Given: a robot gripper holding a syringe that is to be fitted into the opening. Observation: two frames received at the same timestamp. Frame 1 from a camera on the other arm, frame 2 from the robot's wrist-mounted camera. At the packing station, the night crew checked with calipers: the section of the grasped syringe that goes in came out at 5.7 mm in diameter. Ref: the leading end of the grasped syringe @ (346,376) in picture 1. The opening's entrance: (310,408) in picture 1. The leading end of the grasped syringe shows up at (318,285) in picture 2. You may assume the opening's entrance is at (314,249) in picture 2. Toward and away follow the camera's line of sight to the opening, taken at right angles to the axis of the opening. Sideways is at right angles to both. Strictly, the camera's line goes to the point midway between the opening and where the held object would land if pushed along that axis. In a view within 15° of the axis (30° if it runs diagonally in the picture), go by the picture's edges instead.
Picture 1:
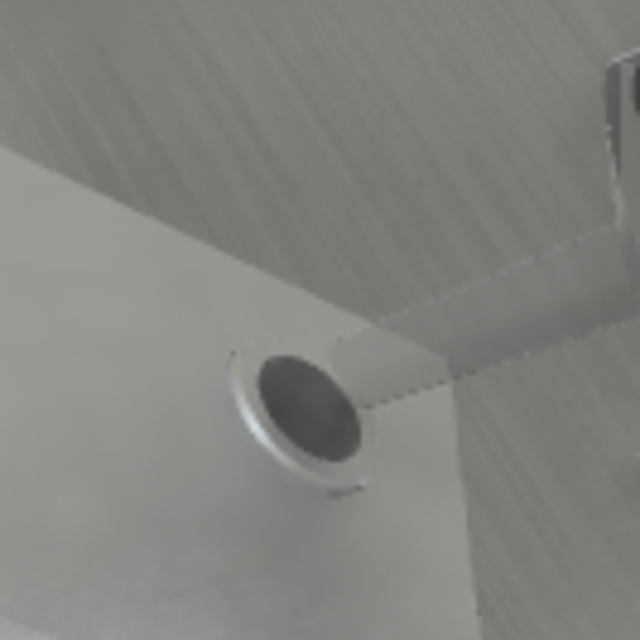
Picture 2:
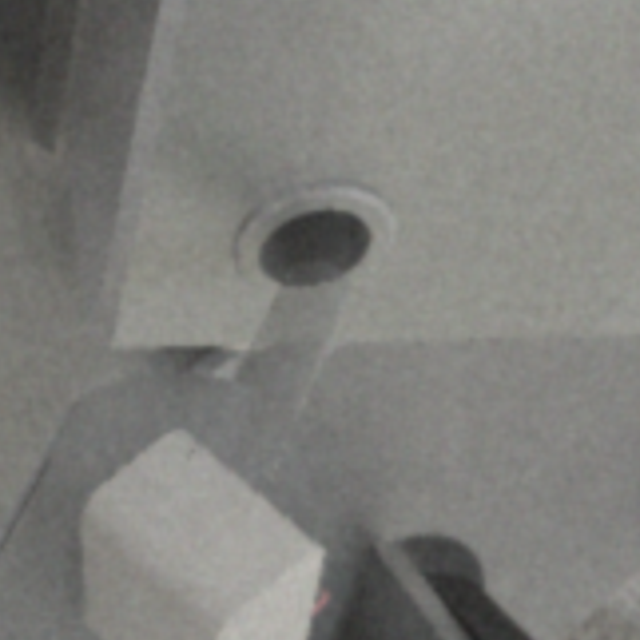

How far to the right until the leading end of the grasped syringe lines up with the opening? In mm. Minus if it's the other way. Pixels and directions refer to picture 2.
0.2
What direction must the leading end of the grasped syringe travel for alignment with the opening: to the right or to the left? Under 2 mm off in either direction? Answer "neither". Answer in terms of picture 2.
neither
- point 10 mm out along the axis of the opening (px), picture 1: (404,313)
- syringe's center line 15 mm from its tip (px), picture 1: (566,293)
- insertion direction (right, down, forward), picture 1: [-0.62, 0.44, 0.65]
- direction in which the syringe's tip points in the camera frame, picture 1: [-0.91, 0.26, 0.32]
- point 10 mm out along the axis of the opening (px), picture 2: (337,351)
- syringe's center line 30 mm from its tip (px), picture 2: (174,582)
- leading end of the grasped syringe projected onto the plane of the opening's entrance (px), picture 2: (310,249)
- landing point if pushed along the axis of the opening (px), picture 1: (313,409)
